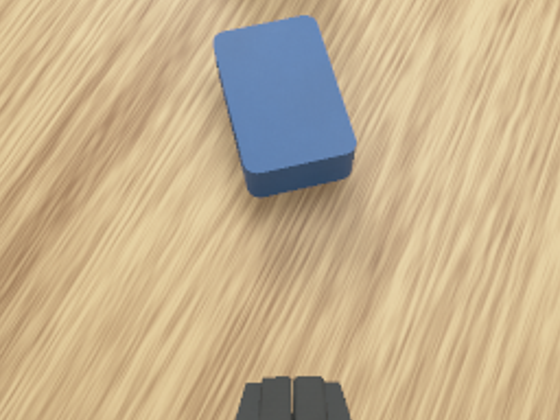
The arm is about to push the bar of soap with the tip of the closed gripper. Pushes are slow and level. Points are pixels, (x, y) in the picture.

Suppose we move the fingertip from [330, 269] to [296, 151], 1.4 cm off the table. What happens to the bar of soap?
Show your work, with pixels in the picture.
In the picture, it goes mostly up.
The center of mass is at [282, 105].
The push's line passes through the center of mass.
Pushing up, through the center of mass, slides it with almost no turn.
Answer: It slides along with almost no turn.
